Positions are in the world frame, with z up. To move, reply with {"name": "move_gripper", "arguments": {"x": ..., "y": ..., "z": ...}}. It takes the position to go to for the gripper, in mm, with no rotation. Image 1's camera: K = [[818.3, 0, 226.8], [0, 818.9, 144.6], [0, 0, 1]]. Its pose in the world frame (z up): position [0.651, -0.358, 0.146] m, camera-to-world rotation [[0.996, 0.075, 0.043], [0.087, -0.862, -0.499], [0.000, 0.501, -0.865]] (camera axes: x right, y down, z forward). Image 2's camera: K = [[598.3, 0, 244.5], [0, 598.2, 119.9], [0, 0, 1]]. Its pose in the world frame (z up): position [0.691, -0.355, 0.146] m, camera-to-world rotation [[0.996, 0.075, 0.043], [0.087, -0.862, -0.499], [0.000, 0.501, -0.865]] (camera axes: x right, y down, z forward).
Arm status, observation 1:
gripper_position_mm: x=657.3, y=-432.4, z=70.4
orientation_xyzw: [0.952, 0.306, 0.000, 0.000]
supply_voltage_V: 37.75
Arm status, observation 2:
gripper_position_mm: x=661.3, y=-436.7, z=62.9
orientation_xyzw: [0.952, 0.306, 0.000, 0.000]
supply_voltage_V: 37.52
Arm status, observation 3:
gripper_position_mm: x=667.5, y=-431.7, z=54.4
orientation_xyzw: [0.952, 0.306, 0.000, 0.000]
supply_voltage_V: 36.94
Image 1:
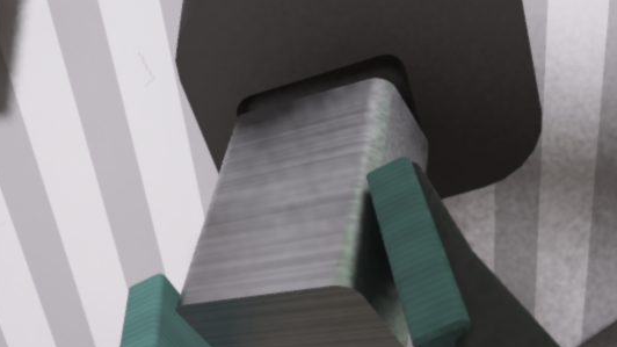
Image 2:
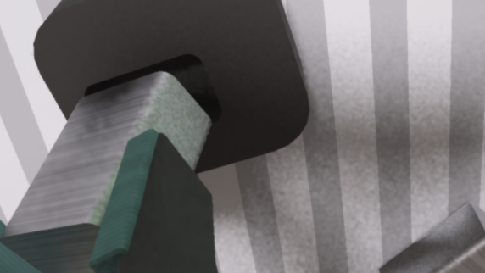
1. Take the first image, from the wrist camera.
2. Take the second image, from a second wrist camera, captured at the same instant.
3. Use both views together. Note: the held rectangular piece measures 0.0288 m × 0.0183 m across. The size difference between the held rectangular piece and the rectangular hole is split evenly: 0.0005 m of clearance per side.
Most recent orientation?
[0.952, 0.306, 0.000, 0.000]

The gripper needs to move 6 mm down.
{"name": "move_gripper", "arguments": {"x": 667.5, "y": -431.7, "z": 48.4}}

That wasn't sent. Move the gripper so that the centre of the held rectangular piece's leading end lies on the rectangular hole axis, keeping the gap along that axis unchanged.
{"name": "move_gripper", "arguments": {"x": 668.6, "y": -433.9, "z": 54.4}}

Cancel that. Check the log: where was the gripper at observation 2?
x=661.3, y=-436.7, z=62.9

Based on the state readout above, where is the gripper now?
x=667.5, y=-431.7, z=54.4
